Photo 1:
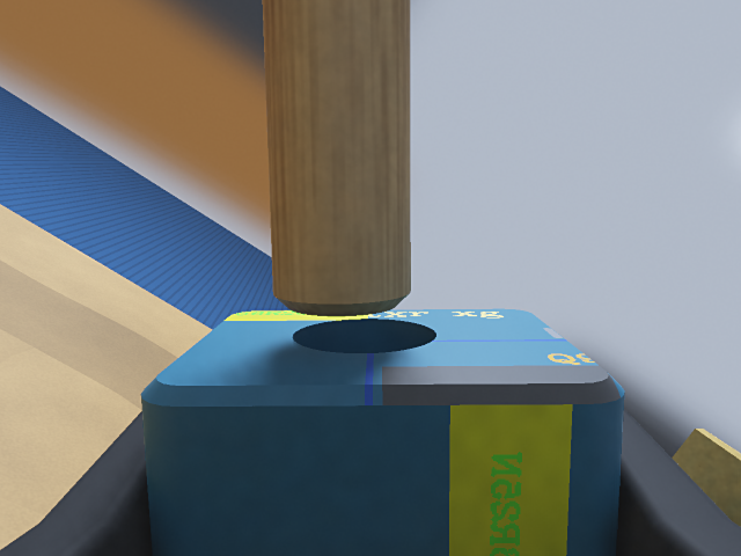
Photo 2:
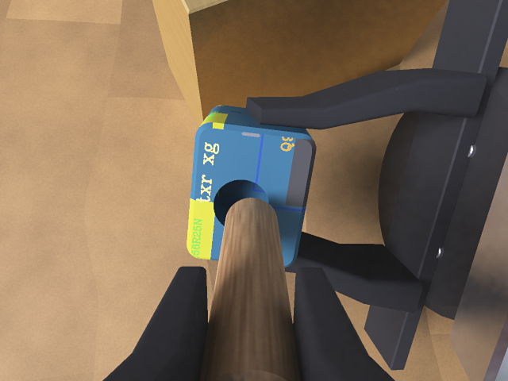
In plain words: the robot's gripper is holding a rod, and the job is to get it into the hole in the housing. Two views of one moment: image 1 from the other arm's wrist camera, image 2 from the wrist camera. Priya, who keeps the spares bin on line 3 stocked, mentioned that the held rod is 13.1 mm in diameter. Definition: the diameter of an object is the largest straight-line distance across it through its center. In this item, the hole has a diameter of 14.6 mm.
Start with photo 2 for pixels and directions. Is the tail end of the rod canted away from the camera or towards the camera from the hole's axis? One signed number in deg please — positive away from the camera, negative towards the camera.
0
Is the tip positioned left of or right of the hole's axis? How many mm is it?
Right, 2.8 mm
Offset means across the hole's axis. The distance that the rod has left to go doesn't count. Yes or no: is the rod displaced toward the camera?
No
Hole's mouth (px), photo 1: (364, 333)
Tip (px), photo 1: (342, 305)
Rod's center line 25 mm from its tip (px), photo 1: (337, 32)
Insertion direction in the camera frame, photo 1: [0.01, 0.99, 0.14]
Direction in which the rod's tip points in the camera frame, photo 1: [0.01, 0.99, 0.14]
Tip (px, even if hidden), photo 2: (251, 219)
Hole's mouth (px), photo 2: (241, 206)
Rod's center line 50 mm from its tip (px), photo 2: (250, 367)
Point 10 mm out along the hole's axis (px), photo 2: (240, 221)
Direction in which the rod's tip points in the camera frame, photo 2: [0.00, -0.33, 0.94]
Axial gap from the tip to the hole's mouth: 3.6 mm
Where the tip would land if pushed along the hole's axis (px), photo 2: (251, 214)
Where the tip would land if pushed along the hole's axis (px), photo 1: (343, 341)
